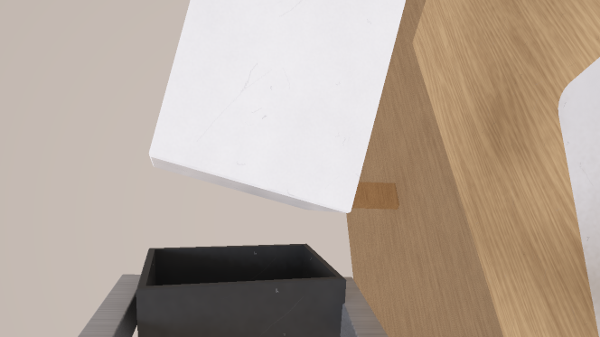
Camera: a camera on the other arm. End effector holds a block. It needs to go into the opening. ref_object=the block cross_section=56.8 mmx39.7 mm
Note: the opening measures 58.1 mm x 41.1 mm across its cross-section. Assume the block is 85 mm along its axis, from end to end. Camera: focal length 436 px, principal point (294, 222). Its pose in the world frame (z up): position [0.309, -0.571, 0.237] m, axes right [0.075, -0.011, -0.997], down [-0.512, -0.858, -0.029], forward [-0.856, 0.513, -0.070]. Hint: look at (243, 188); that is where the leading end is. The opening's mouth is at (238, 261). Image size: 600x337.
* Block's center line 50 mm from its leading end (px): (284, 34)
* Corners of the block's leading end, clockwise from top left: (150, 156), (347, 213), (305, 209), (154, 167)
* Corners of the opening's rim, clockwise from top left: (154, 249), (303, 245), (336, 276), (145, 286)
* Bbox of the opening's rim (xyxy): [145, 245, 336, 286]
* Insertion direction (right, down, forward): [-0.03, 0.98, 0.20]
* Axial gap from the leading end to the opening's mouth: 0.027 m
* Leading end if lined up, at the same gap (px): (238, 184)
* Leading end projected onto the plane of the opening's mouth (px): (242, 272)

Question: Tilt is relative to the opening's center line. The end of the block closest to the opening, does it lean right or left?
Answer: It leans left.

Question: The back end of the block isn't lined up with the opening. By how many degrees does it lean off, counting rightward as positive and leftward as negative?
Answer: +14°

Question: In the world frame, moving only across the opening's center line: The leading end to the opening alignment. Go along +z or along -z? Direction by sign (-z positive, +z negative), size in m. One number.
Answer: -0.002

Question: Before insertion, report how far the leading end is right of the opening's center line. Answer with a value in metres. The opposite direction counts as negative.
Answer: 0.001

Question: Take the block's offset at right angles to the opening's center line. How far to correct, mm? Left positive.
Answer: 1 mm

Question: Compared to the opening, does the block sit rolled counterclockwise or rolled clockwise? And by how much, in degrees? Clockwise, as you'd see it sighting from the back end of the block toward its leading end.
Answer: Counterclockwise, 1°

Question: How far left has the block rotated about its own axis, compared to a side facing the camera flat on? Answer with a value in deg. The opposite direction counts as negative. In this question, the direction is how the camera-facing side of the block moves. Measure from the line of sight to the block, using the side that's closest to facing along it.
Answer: -9

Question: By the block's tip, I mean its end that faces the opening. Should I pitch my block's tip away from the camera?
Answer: Yes.

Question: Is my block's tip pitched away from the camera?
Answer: No.

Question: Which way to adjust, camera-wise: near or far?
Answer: Far.

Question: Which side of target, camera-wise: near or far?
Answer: Near.

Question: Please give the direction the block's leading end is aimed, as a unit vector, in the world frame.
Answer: [-0.50, -0.84, 0.23]

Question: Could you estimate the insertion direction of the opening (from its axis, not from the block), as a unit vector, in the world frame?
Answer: [-0.67, -0.74, -0.01]

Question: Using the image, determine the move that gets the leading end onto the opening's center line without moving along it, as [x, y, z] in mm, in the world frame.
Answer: [-8.3, 7.6, 2.1]
